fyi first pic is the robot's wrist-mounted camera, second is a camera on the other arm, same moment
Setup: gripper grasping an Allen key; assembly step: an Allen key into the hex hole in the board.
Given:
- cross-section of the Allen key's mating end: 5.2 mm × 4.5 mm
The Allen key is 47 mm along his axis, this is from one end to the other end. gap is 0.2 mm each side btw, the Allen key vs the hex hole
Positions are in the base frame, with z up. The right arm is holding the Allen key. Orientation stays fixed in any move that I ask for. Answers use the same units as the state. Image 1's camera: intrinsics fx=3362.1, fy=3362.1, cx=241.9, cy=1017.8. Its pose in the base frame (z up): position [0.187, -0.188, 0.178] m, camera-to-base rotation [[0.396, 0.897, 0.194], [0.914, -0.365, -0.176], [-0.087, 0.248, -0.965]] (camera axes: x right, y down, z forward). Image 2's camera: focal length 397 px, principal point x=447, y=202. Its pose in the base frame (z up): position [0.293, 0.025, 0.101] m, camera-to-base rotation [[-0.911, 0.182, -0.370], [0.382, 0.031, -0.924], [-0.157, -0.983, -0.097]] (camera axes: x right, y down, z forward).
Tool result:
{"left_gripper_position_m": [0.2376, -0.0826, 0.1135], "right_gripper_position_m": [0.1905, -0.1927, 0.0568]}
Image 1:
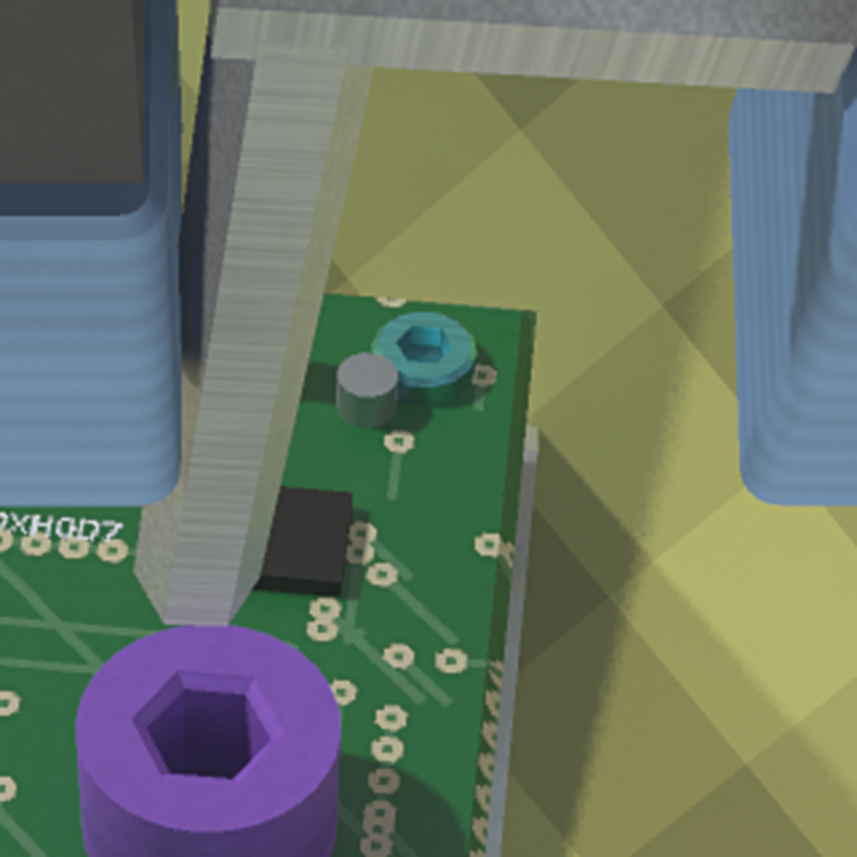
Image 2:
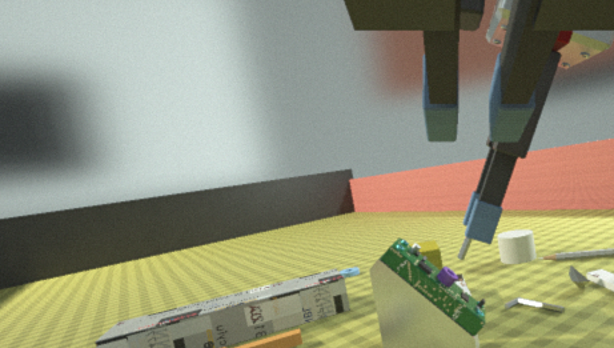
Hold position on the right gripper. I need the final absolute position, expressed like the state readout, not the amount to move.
[0.1905, -0.1927, 0.0568]

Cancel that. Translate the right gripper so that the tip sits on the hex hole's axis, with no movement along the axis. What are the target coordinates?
[0.1899, -0.1921, 0.0558]
